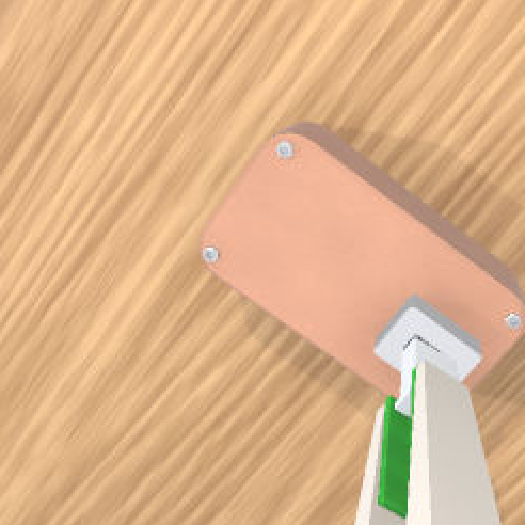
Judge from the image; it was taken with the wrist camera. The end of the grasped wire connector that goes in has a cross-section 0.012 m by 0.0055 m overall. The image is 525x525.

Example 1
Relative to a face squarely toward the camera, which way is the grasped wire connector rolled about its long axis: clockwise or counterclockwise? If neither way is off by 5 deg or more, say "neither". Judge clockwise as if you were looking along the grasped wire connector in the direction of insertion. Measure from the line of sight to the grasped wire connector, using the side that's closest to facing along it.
Clockwise
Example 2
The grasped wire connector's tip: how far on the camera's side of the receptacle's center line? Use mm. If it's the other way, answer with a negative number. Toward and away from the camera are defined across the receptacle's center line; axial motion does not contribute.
7.4
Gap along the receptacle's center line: 15.7 mm
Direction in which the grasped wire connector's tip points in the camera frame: [0.00, -0.44, 0.90]
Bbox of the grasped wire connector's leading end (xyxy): [401, 336, 457, 377]
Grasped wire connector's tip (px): (429, 357)
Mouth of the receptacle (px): (427, 354)
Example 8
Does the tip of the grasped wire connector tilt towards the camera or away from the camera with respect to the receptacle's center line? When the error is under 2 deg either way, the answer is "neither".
Towards
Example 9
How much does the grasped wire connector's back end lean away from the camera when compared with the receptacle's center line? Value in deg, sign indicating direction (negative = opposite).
7
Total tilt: 8 deg
